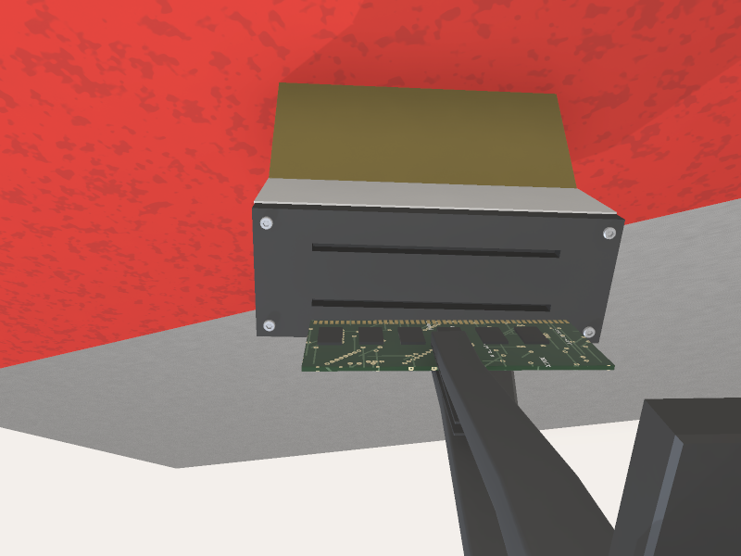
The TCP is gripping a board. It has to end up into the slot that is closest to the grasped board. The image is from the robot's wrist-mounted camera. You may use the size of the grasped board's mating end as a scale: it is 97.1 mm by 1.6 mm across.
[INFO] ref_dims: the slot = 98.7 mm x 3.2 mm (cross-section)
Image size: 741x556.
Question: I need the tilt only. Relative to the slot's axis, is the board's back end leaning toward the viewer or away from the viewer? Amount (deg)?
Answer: toward, 6°
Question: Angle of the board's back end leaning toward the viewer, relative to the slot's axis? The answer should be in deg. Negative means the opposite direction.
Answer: 6
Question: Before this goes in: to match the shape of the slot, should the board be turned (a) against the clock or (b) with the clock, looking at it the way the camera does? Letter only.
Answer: b
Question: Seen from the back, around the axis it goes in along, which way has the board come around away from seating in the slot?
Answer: Counterclockwise
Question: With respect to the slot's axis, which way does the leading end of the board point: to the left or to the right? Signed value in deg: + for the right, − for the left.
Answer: -2
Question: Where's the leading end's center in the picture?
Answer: (439, 321)
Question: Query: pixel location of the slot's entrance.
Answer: (432, 305)
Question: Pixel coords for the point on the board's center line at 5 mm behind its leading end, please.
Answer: (441, 326)
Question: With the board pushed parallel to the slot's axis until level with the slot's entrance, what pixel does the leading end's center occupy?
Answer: (432, 300)
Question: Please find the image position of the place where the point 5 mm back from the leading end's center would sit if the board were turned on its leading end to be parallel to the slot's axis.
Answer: (441, 327)
